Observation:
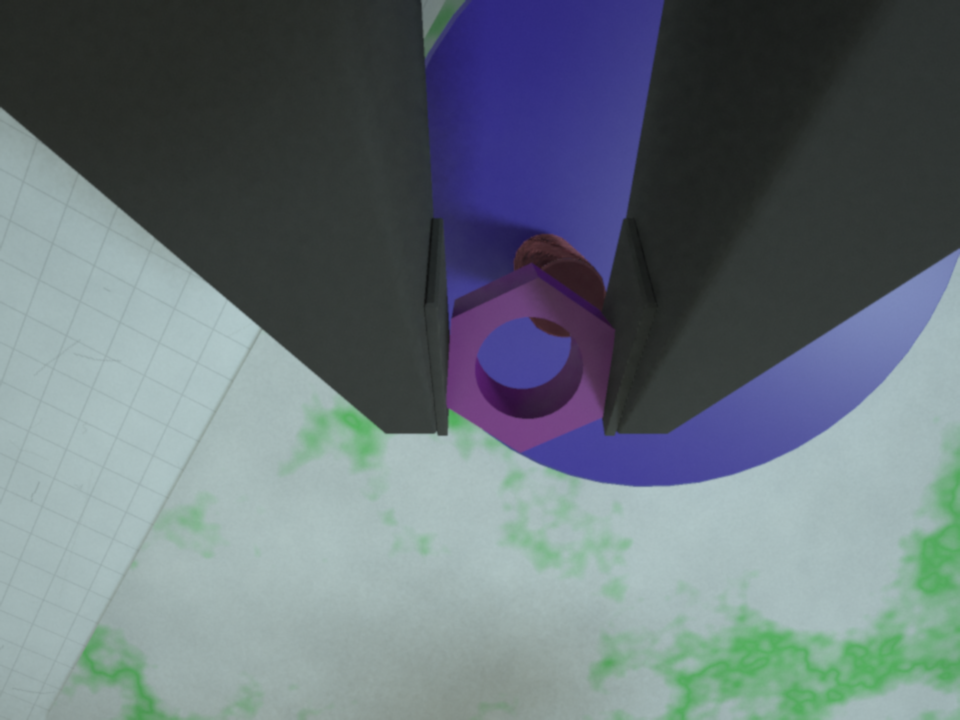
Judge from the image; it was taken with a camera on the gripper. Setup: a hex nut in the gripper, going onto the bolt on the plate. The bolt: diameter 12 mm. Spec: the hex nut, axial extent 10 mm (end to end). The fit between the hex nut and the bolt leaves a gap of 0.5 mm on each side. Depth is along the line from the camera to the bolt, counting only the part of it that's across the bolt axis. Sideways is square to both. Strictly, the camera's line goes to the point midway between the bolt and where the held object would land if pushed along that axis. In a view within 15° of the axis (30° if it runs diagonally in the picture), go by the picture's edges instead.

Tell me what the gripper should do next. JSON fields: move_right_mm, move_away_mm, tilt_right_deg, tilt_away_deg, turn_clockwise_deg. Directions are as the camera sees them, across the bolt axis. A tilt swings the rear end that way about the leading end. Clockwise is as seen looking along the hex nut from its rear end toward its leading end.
{"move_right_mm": 7.8, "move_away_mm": -1.8, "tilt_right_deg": 0, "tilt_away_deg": 0, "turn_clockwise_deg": 0}
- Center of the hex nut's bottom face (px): [523, 344]
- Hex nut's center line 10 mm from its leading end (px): [528, 368]
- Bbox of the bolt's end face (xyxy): [526, 259, 606, 337]
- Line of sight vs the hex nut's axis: 18°
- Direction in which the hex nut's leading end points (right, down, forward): [0.00, -0.32, 0.95]
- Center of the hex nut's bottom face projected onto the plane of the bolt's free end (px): [520, 331]
